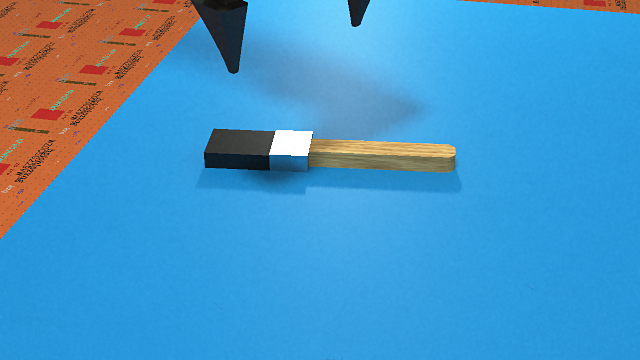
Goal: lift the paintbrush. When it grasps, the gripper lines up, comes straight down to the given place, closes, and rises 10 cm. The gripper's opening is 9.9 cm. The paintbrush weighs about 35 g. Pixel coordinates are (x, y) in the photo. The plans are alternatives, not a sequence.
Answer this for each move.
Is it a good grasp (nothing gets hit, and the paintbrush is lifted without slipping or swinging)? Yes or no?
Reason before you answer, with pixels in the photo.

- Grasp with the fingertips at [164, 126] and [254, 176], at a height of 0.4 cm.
Way in: clear.
The fingers overlap it by 0.8 cm from their tips.
They meet a corner or a slope.
That's too steep for friction to hold.
Answer: No

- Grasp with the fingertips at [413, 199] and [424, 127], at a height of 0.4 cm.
Way in: clear.
The fingers overlap it by 0.8 cm from their tips.
Width at the pads: 1.7 cm
Once gripped, the pads press on it head-on.
Weight: about 35 g
Center of mass: [313, 152], 7.3 cm horizontally from the middle of where it's gripped
The pads can hold that.
Answer: Yes

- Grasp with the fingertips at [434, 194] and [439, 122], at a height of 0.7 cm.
Way in: clear.
The fingers overlap it by 0.5 cm from their tips.
Width at the pads: 1.7 cm
Once gripped, the pads press on it head-on.
Weight: about 35 g
Center of mass: [313, 152], 8.5 cm horizontally from the middle of where it's gripped
The pads can hold that.
Answer: Yes

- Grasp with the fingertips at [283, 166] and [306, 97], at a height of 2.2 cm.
Way in: clear.
Between the pads: nothing. They close 0.9 cm short of it.
Answer: No

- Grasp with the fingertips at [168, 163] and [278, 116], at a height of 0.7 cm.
Way in: clear.
The fingers overlap it by 0.5 cm from their tips.
They meet a corner or a slope.
That's too steep for friction to hold.
Answer: No

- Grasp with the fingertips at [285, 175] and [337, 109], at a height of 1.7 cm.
Way in: clear.
Between the pads: nothing. They close 0.4 cm short of it.
Answer: No
